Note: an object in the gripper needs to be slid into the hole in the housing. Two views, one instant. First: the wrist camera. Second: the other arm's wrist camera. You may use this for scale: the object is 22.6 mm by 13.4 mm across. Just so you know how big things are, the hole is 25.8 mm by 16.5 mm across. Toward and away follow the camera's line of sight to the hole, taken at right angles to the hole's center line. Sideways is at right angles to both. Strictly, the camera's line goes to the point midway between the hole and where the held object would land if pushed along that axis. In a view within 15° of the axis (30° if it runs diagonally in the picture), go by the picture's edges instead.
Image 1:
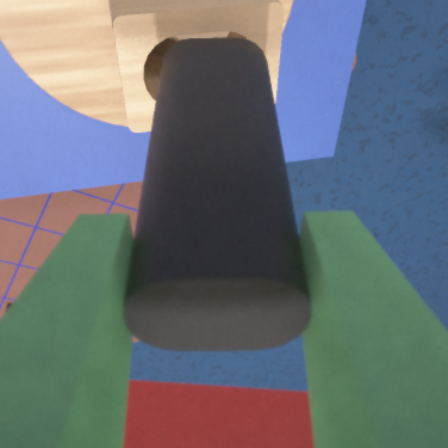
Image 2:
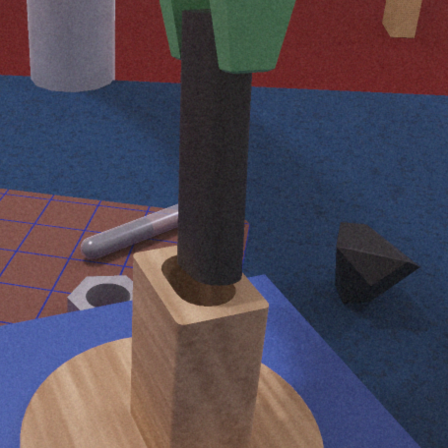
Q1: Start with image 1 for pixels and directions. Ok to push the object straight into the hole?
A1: No. Tilt the object's rear end 9° to the right and 7° further from the camera, pivoting on its tip. Shift the object 0.003 m to the left and 0.001 m further from the camera. Then slide it straight in.
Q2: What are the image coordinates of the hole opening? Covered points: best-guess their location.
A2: (201, 72)
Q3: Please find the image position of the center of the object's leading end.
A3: (214, 70)
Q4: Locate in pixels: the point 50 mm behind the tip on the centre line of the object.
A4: (216, 223)
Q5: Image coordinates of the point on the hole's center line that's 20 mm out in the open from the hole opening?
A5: (220, 121)
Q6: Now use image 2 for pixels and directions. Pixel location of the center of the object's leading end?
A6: (208, 269)
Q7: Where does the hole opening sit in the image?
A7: (197, 278)
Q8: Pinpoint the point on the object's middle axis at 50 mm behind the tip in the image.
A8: (215, 83)
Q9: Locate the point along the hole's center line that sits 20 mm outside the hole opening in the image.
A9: (202, 215)
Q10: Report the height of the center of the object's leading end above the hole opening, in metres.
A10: 0.004 m
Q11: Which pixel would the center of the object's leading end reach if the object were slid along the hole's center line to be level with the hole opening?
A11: (207, 281)
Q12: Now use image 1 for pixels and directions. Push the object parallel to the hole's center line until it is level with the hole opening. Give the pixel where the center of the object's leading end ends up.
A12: (210, 61)
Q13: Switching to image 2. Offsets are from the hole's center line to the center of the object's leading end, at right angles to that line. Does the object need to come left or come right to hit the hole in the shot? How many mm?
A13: Left, 3 mm
